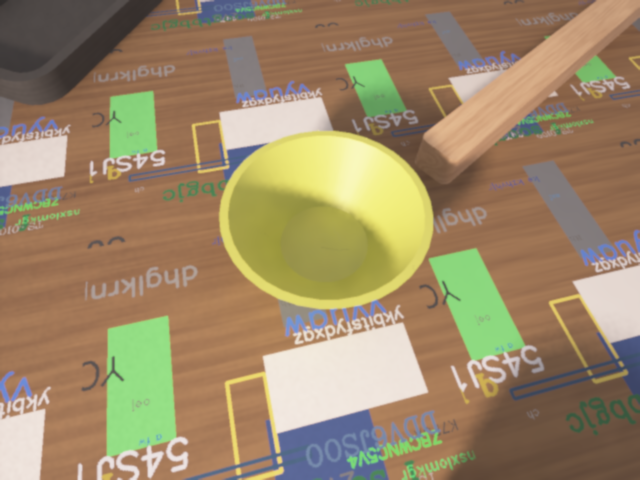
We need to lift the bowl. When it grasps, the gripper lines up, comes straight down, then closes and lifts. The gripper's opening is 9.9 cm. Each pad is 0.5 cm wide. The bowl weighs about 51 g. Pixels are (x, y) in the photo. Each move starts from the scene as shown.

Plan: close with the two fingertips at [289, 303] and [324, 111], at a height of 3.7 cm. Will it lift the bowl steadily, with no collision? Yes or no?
No

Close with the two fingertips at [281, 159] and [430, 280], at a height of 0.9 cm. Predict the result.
It's held firmly, and lifts cleanly.

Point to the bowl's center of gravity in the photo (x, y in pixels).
[325, 230]

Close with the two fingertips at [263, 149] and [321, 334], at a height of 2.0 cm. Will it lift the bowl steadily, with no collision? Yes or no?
Yes

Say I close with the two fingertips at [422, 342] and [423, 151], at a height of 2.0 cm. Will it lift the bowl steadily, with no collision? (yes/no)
no

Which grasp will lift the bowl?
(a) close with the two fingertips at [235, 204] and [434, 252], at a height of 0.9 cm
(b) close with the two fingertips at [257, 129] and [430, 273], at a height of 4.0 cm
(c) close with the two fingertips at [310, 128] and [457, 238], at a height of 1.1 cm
(a)

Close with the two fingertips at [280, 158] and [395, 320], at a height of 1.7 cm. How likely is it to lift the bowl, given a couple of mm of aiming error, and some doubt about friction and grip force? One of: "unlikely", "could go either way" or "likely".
likely

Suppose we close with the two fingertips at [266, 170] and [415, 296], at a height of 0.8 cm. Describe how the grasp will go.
It's held firmly, and lifts cleanly.

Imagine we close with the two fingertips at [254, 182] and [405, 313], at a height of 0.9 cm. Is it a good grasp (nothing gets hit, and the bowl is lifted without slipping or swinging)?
Yes.
